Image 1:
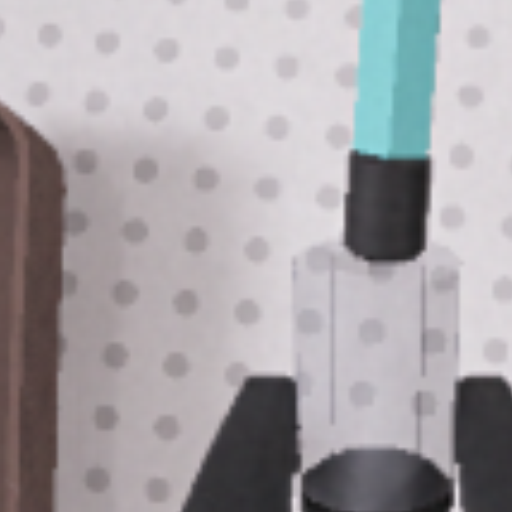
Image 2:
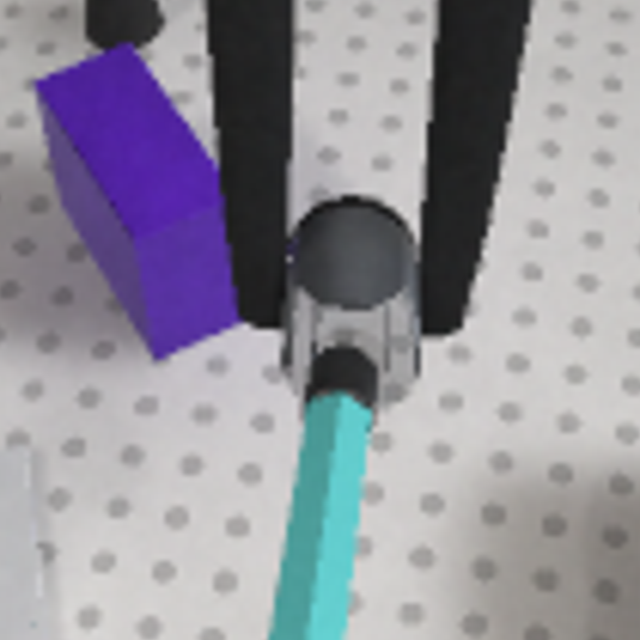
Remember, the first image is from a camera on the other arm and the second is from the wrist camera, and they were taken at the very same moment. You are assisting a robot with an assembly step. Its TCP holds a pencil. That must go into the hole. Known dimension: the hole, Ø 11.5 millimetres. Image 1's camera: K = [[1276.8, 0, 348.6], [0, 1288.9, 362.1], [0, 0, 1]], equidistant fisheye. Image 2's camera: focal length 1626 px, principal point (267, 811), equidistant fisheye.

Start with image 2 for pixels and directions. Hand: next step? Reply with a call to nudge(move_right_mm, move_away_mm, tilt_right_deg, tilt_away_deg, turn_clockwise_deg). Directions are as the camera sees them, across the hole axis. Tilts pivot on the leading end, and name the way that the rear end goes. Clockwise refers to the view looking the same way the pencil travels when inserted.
nudge(0.9, -1.3, 4, 0, 0)
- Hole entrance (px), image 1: (376, 260)
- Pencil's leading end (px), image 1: (383, 253)
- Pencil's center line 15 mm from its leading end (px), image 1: (392, 132)
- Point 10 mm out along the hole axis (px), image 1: (376, 179)
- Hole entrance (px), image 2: (351, 361)
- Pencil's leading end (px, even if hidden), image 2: (344, 370)
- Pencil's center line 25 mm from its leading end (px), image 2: (329, 473)
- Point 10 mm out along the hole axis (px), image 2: (350, 400)
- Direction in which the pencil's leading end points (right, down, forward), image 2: [0.11, -0.76, 0.64]
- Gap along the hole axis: 0.4 mm
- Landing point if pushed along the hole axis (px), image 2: (344, 368)
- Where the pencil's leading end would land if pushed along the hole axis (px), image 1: (383, 256)
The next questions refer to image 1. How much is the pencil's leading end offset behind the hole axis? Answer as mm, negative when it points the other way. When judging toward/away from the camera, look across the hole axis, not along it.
1.3
